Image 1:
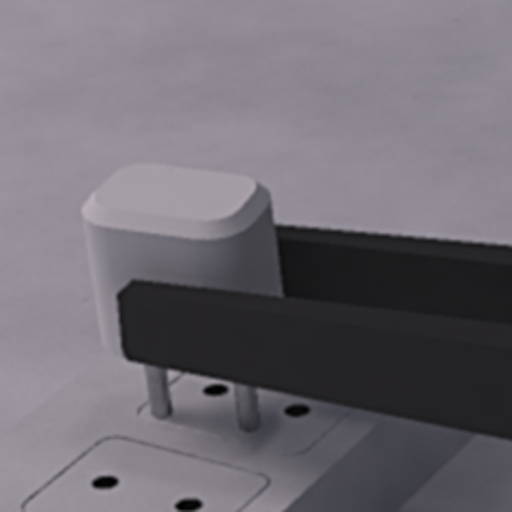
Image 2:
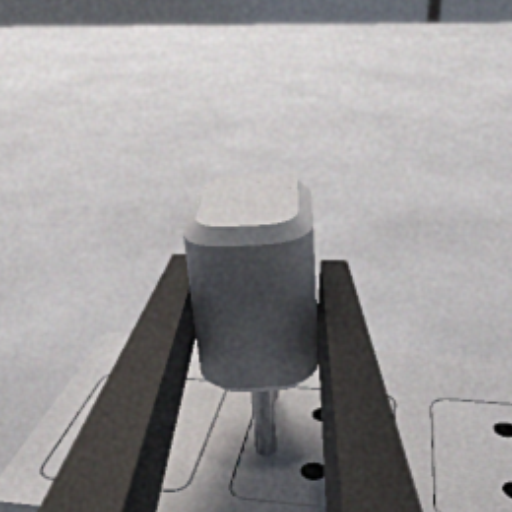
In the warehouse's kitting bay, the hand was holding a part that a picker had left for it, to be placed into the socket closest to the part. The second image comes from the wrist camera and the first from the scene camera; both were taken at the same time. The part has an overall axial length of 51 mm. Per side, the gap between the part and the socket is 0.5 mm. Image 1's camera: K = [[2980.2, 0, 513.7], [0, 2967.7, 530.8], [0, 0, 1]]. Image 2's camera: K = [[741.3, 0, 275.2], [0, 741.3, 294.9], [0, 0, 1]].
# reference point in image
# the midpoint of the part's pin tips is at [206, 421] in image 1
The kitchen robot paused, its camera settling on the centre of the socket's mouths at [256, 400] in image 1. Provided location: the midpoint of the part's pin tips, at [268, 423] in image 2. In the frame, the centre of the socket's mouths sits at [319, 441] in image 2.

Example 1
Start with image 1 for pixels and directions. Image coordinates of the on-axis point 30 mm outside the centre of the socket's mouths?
[244, 266]
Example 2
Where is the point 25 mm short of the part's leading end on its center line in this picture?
[191, 311]
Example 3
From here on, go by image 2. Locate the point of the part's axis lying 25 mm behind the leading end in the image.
[259, 321]
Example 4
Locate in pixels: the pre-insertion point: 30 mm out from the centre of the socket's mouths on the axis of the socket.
[320, 315]
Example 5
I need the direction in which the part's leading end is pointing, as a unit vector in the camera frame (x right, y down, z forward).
[0.06, 0.90, 0.44]
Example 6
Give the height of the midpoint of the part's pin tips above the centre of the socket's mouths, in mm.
0.3
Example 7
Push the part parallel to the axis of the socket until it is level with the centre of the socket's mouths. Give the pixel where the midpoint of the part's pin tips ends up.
[268, 424]
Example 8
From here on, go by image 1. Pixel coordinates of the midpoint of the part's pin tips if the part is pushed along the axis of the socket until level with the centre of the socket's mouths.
[206, 422]
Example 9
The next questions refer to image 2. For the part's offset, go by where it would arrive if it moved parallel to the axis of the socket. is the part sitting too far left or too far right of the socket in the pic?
too far left
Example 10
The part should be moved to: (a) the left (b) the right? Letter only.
b
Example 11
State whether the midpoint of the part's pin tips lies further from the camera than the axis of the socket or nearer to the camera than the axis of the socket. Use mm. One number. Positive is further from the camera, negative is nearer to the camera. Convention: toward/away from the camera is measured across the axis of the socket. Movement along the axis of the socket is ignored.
+6.0
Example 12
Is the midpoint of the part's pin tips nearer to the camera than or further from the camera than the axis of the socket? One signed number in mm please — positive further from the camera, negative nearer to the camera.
+6.0
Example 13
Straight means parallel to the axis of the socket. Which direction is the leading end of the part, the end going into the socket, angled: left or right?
right
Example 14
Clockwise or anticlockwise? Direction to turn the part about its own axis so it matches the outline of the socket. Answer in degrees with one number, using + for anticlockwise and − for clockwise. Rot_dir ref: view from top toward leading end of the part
-8.2
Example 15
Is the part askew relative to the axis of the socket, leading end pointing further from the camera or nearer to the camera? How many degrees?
0.7° nearer
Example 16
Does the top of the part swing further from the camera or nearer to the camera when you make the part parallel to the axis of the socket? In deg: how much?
0.7° nearer
